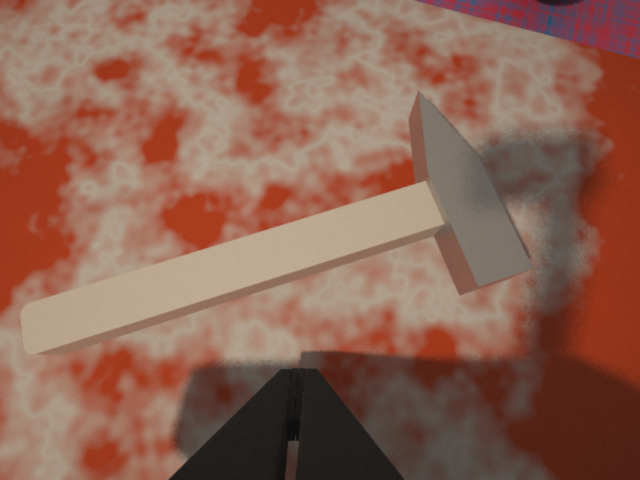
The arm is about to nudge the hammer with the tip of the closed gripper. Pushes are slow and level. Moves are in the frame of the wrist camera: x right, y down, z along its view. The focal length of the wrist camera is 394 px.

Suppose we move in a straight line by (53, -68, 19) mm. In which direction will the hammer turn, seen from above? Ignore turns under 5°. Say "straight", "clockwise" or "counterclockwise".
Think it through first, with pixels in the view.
The push goes from (299, 377) to (435, 188).
In the view, it goes mostly up.
The center of mass is at (434, 212).
The push's line passes left of the center of mass.
Pushing up, left of the center of mass, turns it clockwise.
Answer: clockwise

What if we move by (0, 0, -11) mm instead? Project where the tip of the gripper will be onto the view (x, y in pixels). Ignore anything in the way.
(297, 388)
